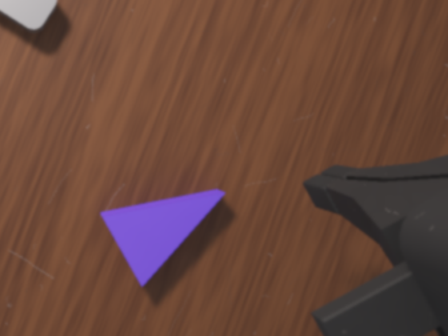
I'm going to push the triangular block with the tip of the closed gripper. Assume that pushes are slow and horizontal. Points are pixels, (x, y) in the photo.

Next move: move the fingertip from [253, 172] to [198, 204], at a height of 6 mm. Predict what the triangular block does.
It slides along with almost no turn.
